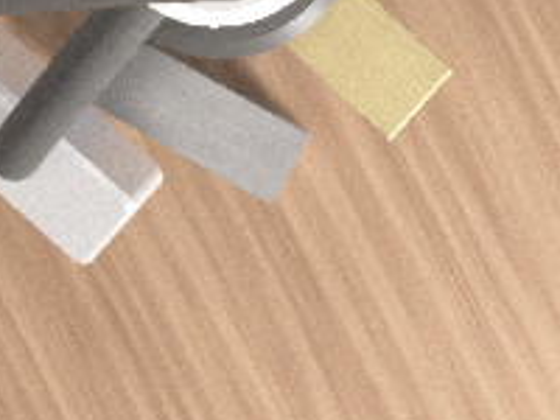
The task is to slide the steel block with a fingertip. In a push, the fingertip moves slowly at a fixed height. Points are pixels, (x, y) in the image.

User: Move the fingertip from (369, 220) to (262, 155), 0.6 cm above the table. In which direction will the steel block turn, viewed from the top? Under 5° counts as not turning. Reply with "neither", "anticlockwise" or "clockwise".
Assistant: neither
